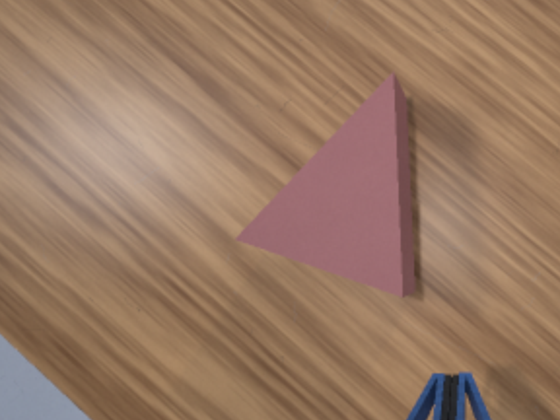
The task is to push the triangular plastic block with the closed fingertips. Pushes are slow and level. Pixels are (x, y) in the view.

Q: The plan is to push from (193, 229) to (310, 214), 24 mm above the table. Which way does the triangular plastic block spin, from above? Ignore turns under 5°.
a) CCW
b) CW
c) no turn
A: a
